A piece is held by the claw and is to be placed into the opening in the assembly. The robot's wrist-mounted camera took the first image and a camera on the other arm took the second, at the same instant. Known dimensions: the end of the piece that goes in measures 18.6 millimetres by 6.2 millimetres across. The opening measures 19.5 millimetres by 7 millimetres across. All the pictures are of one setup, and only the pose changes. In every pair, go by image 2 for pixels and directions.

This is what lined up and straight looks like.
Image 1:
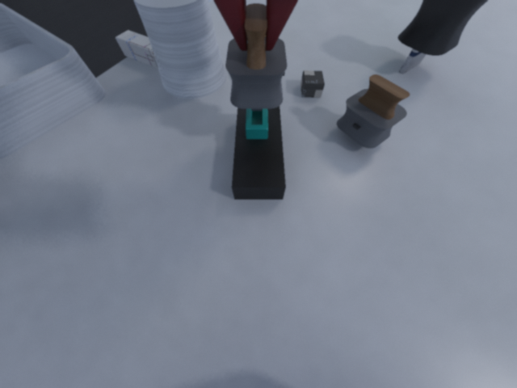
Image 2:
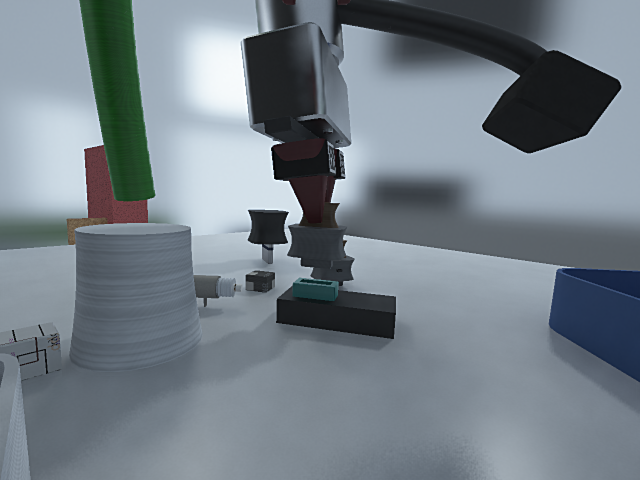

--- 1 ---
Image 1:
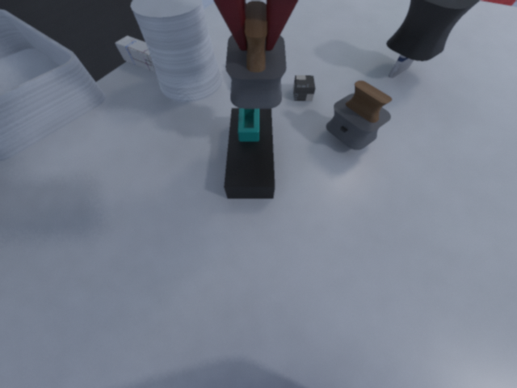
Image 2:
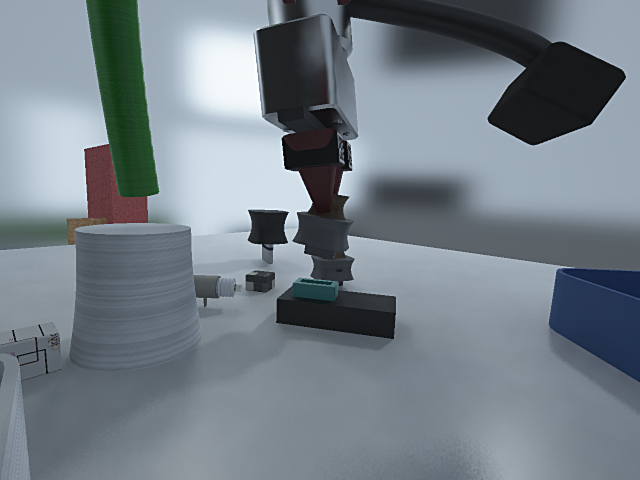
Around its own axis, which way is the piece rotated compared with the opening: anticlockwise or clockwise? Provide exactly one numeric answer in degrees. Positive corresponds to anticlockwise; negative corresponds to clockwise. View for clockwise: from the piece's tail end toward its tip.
0

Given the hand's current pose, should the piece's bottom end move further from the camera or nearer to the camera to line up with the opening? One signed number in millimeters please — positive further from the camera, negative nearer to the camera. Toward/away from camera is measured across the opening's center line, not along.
-4.8

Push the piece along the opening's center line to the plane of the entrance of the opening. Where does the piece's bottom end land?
[318, 280]

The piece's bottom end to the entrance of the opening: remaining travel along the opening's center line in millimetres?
15.5 mm

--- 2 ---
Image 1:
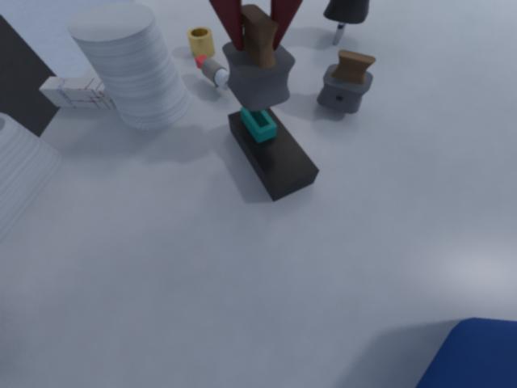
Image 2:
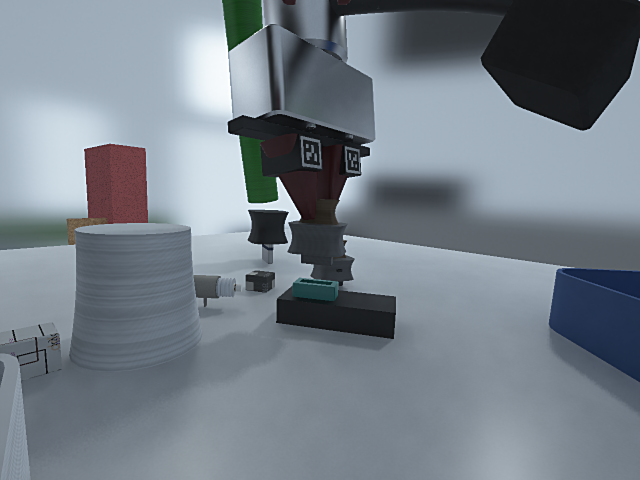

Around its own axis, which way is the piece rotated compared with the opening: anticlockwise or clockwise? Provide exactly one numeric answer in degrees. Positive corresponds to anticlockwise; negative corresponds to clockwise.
0

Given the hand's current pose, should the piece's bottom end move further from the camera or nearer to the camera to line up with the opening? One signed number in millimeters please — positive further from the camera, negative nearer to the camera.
0.0

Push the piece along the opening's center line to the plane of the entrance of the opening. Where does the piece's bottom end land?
[316, 282]

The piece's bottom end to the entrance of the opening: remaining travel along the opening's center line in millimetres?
11.5 mm

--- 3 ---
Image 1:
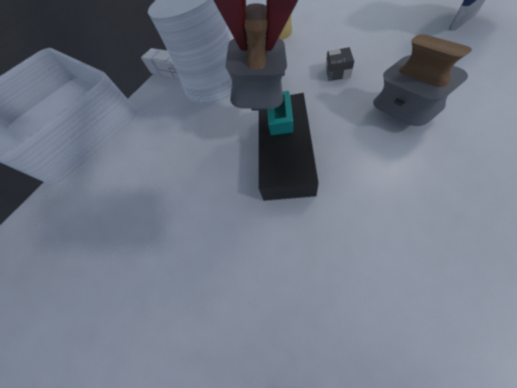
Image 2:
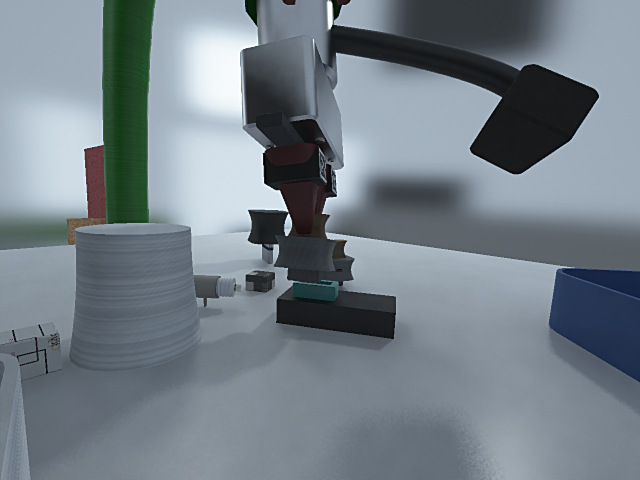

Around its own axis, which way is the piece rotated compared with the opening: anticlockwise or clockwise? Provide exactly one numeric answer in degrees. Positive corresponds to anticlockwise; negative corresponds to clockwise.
0

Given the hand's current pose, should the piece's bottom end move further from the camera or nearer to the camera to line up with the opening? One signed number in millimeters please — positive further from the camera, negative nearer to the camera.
11.2

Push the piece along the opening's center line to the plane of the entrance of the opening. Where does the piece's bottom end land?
[303, 286]

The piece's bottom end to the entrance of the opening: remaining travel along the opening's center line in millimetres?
3.3 mm
